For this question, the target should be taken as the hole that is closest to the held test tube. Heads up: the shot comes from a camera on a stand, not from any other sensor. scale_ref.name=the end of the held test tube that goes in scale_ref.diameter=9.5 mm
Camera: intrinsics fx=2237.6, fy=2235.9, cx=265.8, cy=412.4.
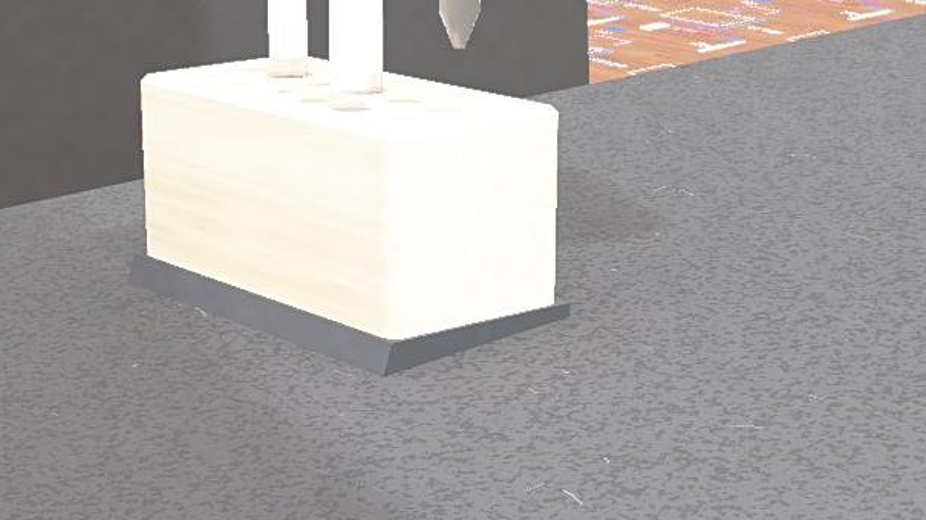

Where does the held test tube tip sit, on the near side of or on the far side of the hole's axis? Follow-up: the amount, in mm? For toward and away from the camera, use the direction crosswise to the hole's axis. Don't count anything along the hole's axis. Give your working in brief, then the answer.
Leading end at x=459, y=48, hole at x=444, y=107
Gap along the axis ≈ 13.7 mm
Pushed straight in, it lands at x=458, y=106
Its miss has a component of 1.4 px to the far side
Scale that way ≈ 0.78 px/mm
Offset = 1.4 / 0.78 = 1.8 mm
So: Far side, 1.8 mm
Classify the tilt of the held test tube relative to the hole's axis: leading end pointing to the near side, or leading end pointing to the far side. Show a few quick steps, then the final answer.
If it were straight, the held test tube would be seen about 81° from end-on
It's seen about 87° from end-on
Its tail end leans 87 - 81 = 6° to the far side, so its leading end points to the near side
So: Near side
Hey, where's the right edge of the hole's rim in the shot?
x=466, y=107
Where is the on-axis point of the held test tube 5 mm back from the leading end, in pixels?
x=459, y=26
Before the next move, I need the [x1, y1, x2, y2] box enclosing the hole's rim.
[422, 103, 466, 111]
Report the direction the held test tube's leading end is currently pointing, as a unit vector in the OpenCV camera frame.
[0.01, 0.98, 0.21]
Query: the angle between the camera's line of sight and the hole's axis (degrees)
80 degrees
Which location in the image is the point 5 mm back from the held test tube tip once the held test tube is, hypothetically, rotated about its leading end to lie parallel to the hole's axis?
x=459, y=26
